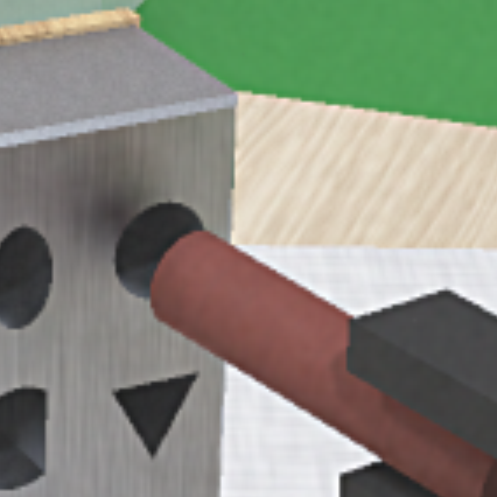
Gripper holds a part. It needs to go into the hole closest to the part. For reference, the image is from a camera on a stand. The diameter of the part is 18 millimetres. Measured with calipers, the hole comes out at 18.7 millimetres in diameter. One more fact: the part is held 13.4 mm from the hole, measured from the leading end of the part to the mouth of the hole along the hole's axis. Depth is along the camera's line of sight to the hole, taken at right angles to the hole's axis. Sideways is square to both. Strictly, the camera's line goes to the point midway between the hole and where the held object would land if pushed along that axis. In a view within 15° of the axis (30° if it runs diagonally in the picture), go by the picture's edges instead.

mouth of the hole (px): (160, 250)
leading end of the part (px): (187, 277)
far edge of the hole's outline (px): (192, 275)
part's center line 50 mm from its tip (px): (394, 403)
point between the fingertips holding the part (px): (384, 401)
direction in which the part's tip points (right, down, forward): [-0.68, -0.34, 0.65]
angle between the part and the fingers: 8°
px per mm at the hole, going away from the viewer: 4.4
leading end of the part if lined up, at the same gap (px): (196, 279)
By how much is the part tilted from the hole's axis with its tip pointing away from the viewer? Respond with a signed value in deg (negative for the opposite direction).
-15
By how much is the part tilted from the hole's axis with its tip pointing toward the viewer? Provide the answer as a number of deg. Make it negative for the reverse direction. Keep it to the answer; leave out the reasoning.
+15
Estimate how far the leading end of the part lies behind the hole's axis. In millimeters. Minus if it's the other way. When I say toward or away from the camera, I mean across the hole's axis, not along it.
-2
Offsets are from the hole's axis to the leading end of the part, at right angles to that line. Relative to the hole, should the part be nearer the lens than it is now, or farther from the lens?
Farther
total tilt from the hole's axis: 16°
